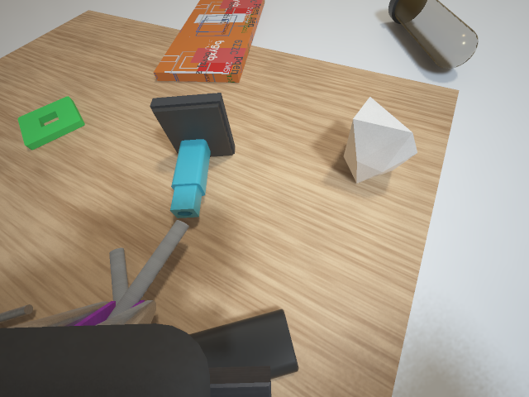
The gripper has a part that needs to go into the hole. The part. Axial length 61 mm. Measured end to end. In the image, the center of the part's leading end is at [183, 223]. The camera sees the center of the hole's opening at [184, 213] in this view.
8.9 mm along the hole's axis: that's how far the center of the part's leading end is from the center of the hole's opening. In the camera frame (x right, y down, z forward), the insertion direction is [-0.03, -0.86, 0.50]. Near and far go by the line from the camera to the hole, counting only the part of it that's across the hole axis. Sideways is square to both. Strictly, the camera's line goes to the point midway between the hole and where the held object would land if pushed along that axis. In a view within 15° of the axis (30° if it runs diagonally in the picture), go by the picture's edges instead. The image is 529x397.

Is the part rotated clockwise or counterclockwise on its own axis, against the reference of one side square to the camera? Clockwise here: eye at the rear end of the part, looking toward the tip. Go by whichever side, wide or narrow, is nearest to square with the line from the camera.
Counterclockwise
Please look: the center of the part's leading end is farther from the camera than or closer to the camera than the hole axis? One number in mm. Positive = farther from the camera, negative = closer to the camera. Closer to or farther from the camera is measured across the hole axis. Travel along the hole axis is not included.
-6.9
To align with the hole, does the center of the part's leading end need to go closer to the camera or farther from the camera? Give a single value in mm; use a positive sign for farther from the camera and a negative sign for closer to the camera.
6.9
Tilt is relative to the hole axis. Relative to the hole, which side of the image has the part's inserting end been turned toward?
Right
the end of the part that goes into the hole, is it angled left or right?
right
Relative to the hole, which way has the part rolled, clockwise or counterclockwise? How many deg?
Hard to tell from this view: probably between 22° clockwise and 8° counterclockwise. A closer look or another angle would help.
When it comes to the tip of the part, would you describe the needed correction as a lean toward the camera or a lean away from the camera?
Away
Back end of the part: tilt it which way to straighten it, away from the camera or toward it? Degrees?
Toward the camera, 13°
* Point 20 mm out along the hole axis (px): [179, 247]
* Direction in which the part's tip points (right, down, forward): [0.43, -0.80, 0.42]
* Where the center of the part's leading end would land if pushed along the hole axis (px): [185, 208]
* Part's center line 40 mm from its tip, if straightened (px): [169, 305]
